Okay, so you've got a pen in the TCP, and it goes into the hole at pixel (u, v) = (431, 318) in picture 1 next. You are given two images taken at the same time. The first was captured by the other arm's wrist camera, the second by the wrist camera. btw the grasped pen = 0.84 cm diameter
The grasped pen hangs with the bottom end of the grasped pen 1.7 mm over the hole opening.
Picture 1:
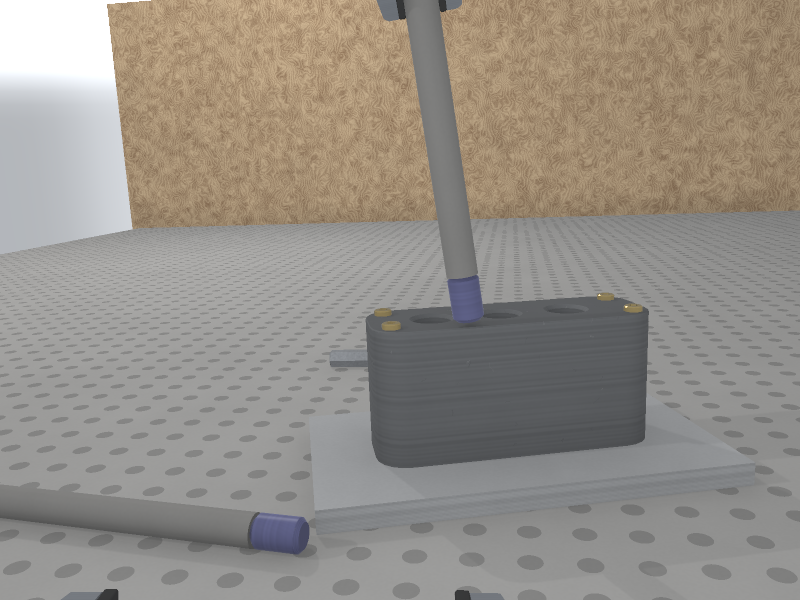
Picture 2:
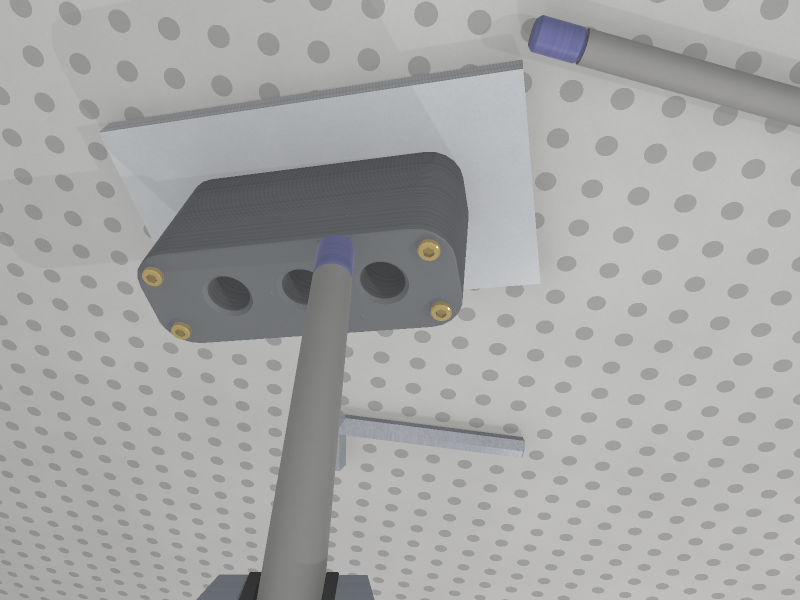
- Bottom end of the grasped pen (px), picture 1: [469, 319]
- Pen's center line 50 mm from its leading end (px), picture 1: [440, 129]
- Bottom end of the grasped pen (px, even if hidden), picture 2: [336, 248]
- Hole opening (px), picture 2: [381, 283]
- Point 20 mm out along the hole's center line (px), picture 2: [368, 340]
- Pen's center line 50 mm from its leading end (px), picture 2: [314, 414]
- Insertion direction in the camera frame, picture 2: [0.12, -0.62, 0.77]
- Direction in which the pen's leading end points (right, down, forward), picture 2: [-0.01, -0.61, 0.79]
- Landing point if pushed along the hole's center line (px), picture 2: [337, 243]
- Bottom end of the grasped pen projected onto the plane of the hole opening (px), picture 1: [469, 325]
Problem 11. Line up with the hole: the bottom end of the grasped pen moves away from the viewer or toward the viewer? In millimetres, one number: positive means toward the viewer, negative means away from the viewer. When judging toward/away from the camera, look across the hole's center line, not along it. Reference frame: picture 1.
-10
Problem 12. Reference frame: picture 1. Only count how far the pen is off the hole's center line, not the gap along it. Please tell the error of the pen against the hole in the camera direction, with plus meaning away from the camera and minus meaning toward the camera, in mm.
-10 mm
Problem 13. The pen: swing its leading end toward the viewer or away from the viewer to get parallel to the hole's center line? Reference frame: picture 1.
Toward
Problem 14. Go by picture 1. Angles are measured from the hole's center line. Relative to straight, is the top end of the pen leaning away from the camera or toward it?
It leans 2 degrees toward the camera.
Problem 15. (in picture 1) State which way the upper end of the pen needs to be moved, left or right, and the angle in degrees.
Right, 7 degrees
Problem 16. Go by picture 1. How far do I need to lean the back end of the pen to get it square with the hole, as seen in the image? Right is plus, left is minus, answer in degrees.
7°
